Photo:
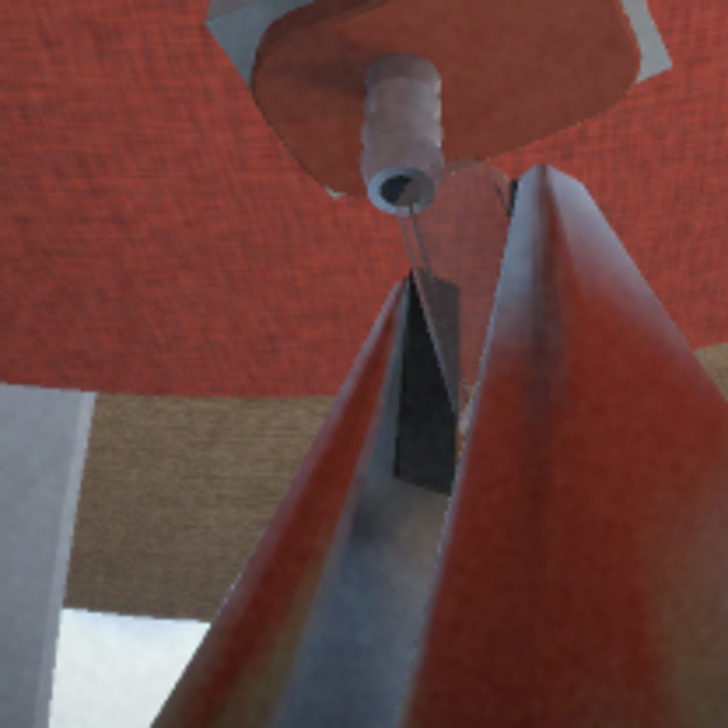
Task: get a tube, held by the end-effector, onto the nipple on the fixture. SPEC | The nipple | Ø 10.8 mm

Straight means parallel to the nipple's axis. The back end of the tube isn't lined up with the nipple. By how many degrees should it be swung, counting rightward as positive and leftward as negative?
-10.5°
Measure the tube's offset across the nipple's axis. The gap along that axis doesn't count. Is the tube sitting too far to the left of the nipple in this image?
No
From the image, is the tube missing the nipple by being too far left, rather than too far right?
No
